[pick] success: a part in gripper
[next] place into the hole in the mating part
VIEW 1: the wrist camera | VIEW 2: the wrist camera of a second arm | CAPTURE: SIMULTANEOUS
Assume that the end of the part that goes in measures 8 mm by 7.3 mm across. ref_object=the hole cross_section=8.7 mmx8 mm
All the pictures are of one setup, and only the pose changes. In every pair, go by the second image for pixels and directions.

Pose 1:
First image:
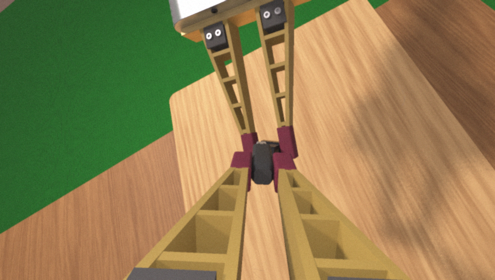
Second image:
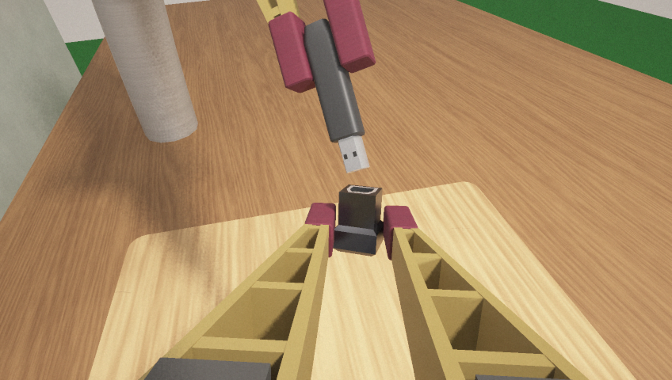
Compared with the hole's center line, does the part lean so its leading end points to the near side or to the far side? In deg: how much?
Near side, 13°

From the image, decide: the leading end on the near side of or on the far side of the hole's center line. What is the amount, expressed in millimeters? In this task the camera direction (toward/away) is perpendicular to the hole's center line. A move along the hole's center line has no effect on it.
Near side, 7.2 mm

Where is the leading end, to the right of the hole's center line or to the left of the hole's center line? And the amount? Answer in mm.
Left, 1.9 mm
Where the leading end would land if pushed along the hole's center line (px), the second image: [356, 194]

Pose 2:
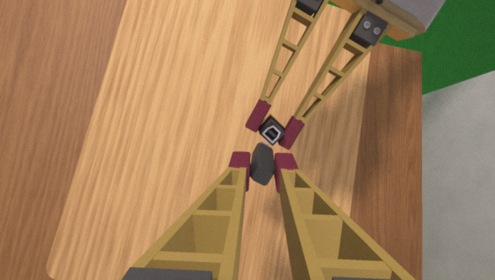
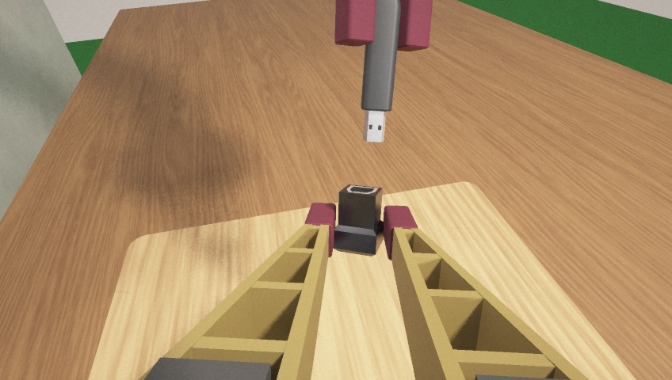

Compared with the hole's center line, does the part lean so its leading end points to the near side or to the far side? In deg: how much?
0°

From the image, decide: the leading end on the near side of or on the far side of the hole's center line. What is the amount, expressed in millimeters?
Far side, 8.5 mm

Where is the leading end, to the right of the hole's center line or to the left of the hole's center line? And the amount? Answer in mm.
Right, 3.6 mm
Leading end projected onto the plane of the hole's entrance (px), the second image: [370, 185]

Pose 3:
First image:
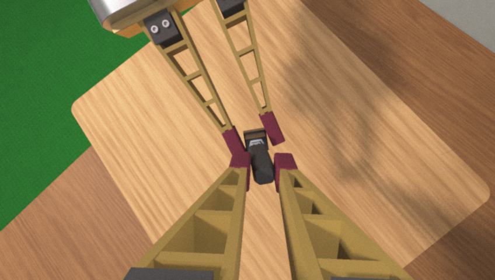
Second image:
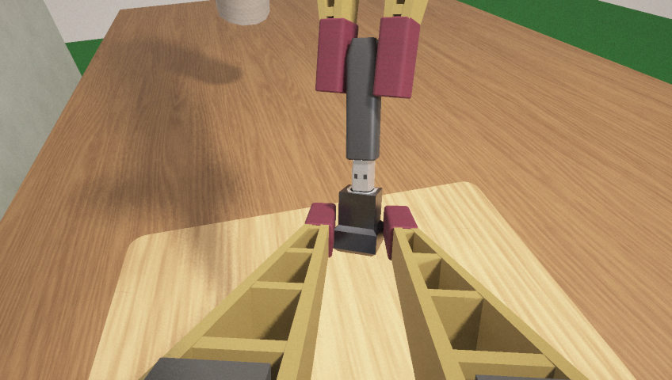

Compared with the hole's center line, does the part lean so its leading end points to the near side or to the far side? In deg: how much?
0°

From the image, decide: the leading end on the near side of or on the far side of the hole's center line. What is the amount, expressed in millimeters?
Near side, 0.1 mm

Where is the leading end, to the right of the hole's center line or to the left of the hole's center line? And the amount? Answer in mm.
Right, 0.3 mm
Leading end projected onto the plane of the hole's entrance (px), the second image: [362, 189]

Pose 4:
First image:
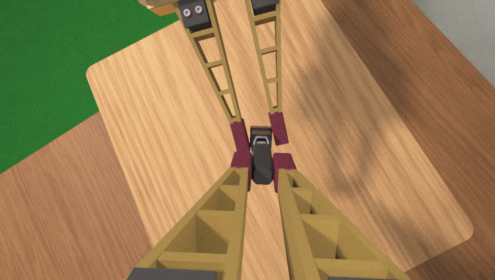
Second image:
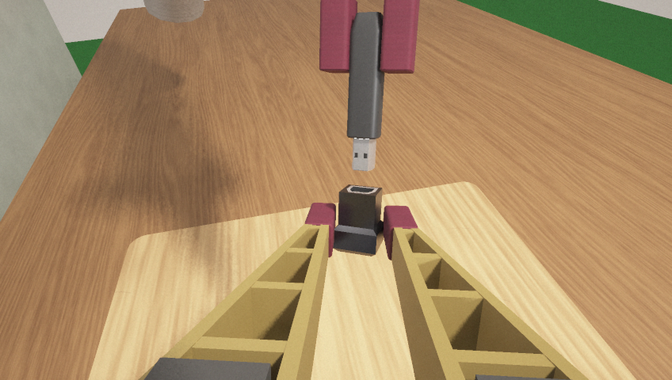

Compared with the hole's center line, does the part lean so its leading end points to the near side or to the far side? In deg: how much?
0°

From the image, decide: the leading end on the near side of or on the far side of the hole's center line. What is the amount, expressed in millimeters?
0.0 mm

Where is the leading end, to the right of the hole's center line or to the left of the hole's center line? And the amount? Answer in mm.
0.0 mm
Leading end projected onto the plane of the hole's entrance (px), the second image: [361, 189]

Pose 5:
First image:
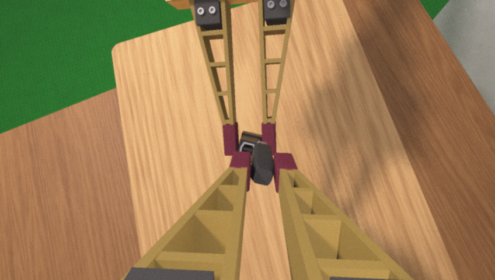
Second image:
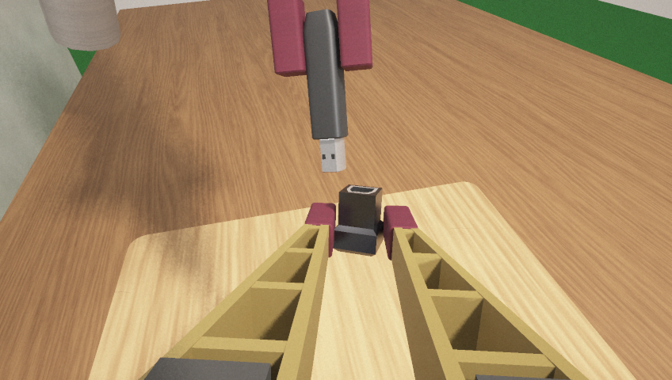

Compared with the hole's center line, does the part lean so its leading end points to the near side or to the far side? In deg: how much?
Near side, 2°

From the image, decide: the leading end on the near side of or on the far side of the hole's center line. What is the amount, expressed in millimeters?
Near side, 4.3 mm

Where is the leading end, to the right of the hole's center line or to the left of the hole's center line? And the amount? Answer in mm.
Left, 11.0 mm
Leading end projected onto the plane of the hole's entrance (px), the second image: [332, 191]
